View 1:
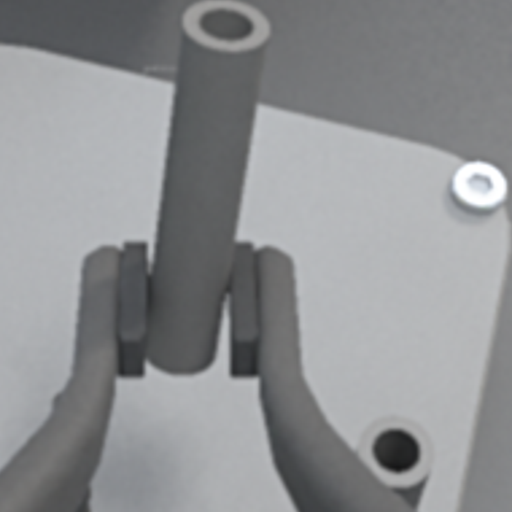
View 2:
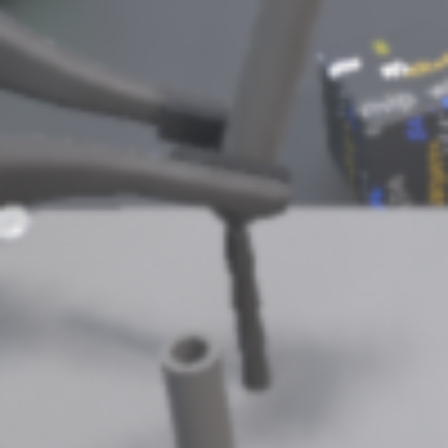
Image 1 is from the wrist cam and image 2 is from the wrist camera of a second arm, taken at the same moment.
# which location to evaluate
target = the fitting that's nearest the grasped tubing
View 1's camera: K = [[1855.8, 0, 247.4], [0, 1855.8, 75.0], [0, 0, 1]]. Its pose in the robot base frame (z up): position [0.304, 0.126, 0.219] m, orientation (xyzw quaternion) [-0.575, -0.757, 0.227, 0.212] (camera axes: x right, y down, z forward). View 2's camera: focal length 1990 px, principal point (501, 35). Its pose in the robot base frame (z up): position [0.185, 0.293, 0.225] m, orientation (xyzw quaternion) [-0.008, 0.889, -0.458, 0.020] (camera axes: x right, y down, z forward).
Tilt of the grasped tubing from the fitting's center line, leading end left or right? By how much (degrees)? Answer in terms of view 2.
Left, 17.2 degrees

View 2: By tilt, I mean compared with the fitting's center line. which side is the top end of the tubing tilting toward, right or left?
right

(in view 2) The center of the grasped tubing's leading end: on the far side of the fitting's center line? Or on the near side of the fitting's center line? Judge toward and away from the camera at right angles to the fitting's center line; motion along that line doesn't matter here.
Near side

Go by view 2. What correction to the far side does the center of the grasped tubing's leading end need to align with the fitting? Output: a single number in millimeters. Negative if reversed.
+10.1

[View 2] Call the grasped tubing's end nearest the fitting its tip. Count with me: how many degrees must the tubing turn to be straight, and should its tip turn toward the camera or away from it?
3.7 degrees, toward the camera.

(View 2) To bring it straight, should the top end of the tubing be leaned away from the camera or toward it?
Lean it 3.7 degrees away from the camera.
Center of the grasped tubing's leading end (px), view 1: (179, 350)
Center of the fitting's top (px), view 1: (68, 404)
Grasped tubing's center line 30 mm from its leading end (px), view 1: (217, 87)
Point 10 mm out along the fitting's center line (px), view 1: (66, 354)
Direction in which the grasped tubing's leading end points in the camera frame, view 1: [-0.12, 0.80, 0.59]
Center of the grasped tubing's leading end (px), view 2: (234, 208)
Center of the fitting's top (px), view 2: (235, 226)
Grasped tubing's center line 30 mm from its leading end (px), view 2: (287, 13)
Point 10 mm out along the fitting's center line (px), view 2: (227, 165)
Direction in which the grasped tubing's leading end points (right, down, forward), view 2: [-0.27, 0.78, 0.56]
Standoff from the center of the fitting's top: 11.4 mm
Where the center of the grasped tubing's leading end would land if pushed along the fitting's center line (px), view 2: (244, 277)
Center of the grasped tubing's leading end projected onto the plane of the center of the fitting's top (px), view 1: (175, 406)

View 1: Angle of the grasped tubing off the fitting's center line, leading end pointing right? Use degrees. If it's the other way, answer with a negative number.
-4.4

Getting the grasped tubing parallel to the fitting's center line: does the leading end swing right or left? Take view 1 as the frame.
Right
